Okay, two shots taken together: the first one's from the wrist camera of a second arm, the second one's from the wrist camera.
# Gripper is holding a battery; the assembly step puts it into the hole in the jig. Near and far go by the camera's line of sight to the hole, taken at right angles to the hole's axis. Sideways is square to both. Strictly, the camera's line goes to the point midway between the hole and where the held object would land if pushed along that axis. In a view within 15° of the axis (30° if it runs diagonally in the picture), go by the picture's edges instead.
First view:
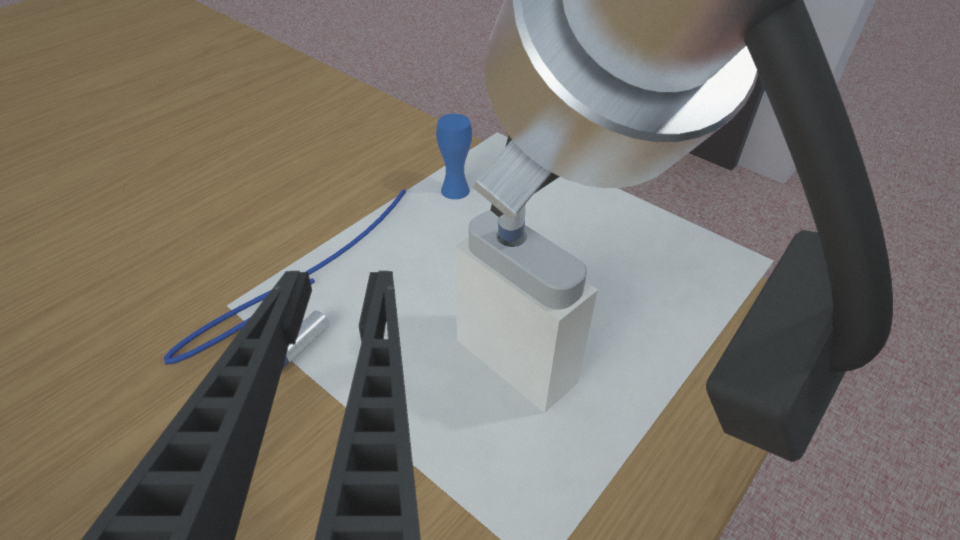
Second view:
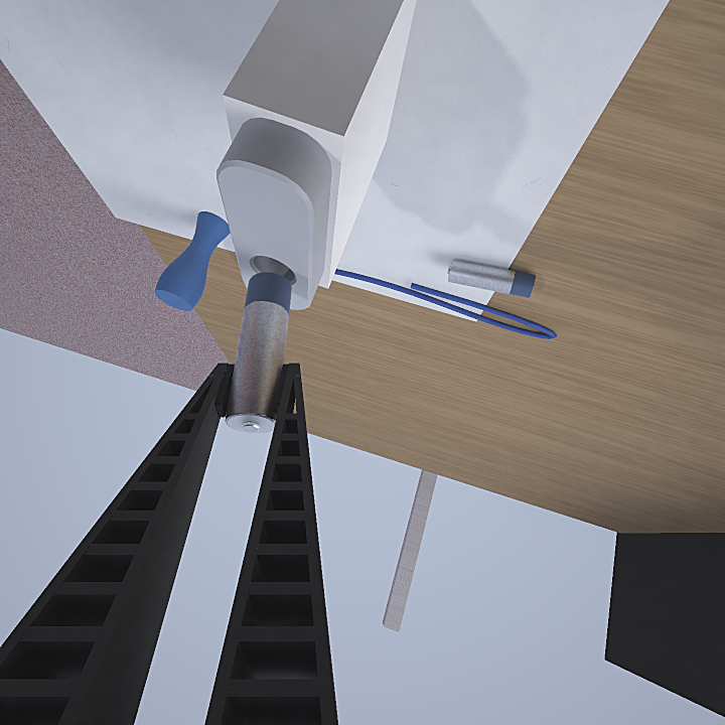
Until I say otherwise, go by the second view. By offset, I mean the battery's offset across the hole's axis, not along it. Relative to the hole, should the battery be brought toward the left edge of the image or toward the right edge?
It should be brought toward the left edge.

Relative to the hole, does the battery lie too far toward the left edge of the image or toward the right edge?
It lies too far toward the right edge.

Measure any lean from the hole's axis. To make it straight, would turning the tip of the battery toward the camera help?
Yes

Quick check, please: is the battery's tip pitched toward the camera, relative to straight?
No

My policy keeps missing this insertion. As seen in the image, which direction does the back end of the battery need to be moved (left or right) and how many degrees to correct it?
Left, 12.1 degrees
